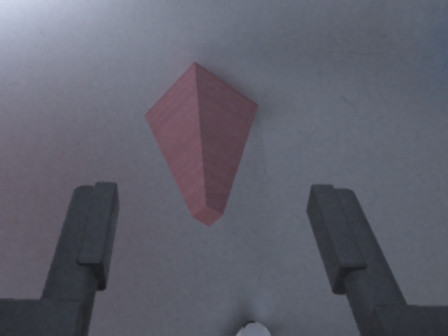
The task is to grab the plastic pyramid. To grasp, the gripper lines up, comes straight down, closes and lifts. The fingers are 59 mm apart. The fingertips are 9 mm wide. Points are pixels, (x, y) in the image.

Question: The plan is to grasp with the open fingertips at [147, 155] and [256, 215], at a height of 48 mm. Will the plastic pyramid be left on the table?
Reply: No.
